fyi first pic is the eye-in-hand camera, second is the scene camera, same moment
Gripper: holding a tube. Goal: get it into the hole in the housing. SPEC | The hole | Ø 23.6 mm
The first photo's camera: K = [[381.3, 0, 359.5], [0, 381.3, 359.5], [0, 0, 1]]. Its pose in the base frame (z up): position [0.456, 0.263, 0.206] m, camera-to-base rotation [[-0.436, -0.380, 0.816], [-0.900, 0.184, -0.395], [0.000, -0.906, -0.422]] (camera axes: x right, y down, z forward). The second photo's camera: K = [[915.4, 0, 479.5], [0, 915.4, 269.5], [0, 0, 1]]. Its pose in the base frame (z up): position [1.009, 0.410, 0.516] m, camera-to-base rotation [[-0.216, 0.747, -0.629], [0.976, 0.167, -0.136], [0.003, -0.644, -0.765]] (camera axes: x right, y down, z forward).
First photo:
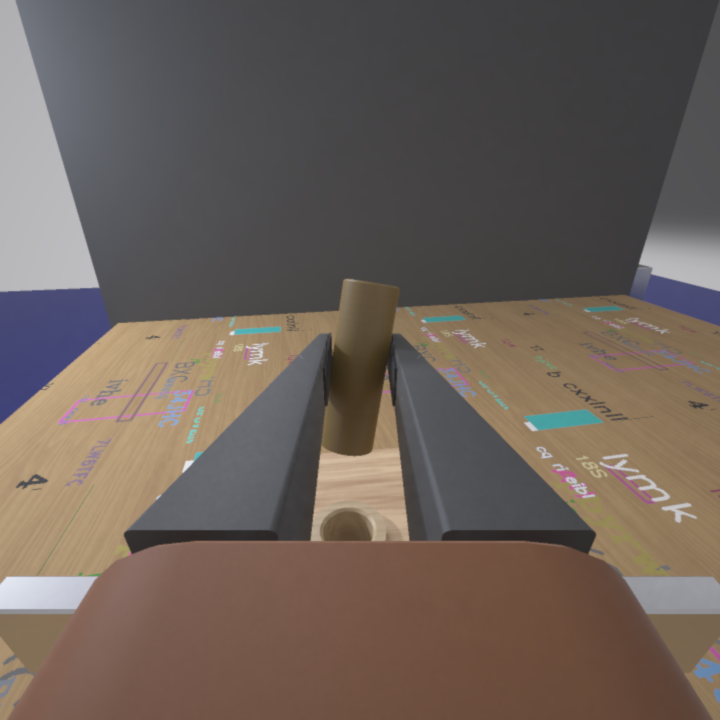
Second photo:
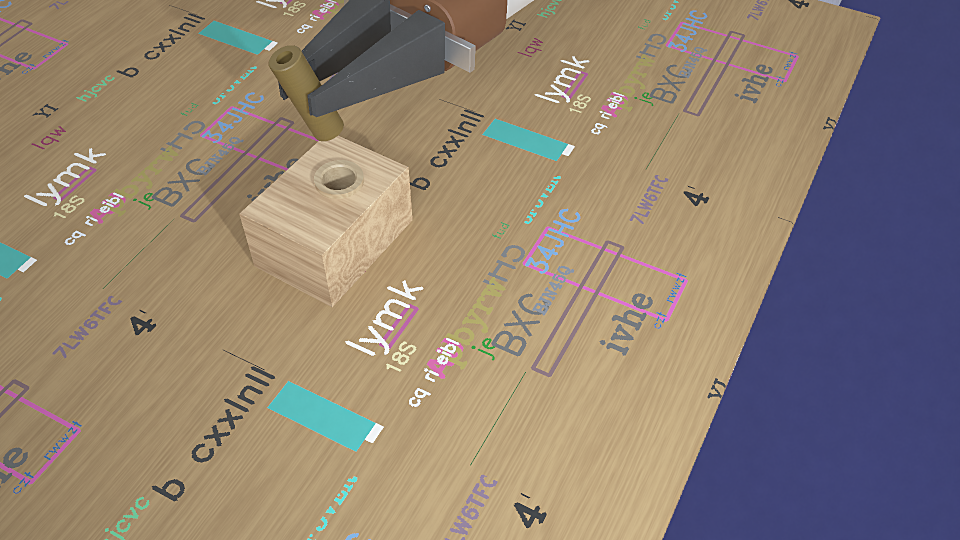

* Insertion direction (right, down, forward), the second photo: [0.00, 0.64, 0.77]

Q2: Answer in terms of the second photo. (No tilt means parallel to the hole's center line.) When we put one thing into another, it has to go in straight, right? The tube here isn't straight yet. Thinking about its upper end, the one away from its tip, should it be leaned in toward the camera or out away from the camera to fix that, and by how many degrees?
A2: Out away from the camera, 3 degrees.

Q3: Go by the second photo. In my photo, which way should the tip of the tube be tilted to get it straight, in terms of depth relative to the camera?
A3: Toward the camera
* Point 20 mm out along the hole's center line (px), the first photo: [347, 496]
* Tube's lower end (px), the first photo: [346, 444]
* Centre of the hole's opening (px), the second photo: [338, 177]
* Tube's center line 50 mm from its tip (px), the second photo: [296, 76]
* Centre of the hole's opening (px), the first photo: [348, 529]
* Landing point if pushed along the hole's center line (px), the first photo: [348, 525]
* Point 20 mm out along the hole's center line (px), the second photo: [335, 156]
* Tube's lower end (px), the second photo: [328, 128]

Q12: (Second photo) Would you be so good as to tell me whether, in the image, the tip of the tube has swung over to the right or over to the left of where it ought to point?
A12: It has swung 17° over to the right.

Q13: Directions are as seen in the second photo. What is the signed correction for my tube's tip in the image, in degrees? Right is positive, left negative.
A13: -17°

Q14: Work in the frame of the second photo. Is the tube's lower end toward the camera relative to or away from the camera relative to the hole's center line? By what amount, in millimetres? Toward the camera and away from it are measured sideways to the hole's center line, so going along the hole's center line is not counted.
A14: Toward, 1.4 mm
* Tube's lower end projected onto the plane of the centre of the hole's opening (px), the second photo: [336, 178]

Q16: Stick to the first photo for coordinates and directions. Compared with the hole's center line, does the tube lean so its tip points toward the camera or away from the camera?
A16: Toward

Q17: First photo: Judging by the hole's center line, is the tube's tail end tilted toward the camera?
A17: No
